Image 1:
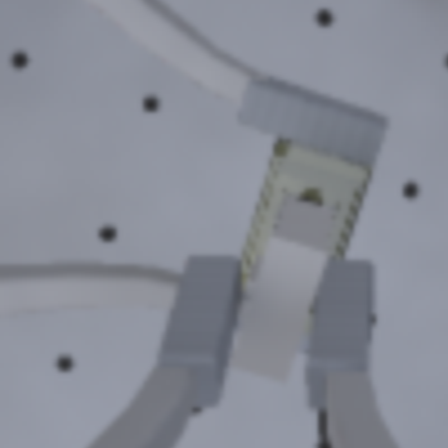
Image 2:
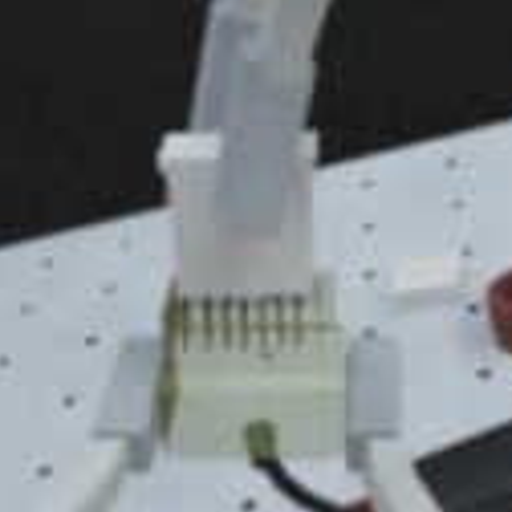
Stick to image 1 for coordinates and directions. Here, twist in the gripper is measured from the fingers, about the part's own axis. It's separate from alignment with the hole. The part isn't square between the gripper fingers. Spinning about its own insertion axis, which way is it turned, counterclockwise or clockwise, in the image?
clockwise
